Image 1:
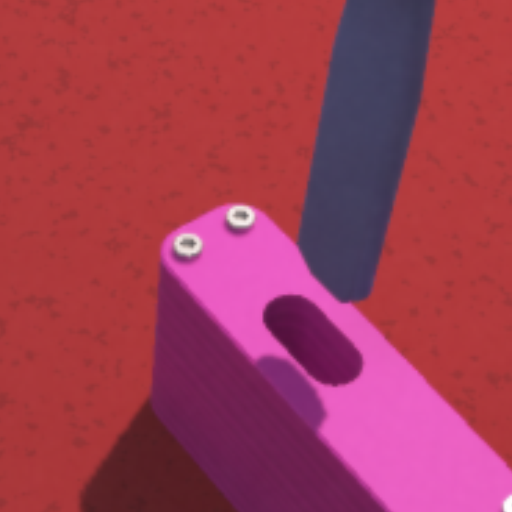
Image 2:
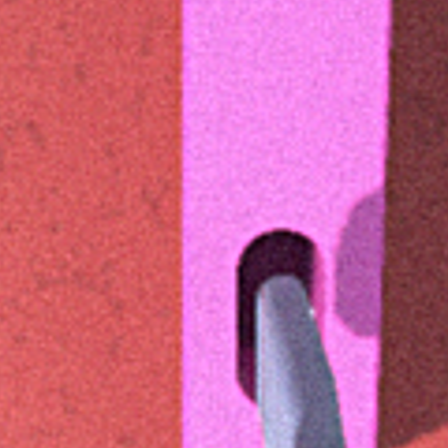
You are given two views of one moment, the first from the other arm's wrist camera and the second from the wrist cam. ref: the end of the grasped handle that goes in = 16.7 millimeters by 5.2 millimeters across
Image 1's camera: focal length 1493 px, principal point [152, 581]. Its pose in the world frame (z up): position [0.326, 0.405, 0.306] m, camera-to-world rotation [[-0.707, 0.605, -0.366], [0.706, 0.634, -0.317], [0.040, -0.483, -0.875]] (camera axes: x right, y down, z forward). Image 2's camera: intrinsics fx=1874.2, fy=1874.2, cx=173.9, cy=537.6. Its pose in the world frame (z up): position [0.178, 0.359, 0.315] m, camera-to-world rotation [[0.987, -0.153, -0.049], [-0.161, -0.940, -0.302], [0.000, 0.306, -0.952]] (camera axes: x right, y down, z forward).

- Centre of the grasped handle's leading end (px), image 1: [330, 282]
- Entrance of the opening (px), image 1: [312, 339]
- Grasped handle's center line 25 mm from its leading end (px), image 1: [353, 174]
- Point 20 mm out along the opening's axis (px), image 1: [328, 263]
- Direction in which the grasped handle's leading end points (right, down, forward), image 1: [-0.04, 0.48, 0.87]
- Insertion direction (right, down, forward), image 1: [-0.04, 0.48, 0.87]
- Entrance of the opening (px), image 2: [280, 321]
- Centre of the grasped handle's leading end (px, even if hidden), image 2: [279, 344]
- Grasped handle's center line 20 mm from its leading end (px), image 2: [289, 386]
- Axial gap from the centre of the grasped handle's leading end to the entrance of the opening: 15.1 mm
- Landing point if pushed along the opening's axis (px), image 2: [272, 318]
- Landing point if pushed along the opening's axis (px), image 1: [317, 338]

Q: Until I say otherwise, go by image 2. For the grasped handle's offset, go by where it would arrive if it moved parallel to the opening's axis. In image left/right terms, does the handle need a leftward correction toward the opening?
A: No

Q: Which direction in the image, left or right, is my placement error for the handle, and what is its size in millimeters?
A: Left, 0.9 mm

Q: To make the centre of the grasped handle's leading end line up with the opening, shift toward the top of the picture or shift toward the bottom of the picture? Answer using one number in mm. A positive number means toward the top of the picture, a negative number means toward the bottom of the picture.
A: -0.4

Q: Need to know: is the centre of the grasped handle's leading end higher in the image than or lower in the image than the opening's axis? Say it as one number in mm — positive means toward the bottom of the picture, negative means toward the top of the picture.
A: -0.4

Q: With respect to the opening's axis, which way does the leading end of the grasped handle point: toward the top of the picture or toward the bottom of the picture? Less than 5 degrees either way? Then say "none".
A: none

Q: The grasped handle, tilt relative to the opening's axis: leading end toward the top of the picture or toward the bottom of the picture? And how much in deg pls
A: 0 degrees

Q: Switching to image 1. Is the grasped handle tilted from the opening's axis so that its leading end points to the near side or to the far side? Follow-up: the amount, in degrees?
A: 0 degrees
